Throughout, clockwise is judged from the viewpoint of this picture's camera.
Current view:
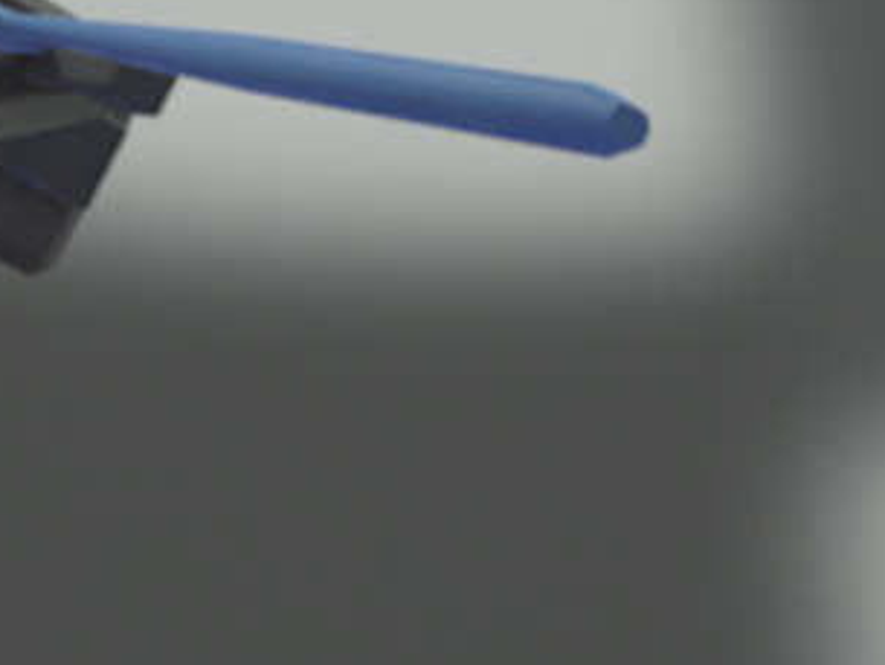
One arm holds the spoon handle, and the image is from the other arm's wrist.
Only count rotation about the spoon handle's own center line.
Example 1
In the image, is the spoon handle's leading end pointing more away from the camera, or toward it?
toward
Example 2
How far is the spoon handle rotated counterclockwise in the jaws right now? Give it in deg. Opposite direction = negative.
10
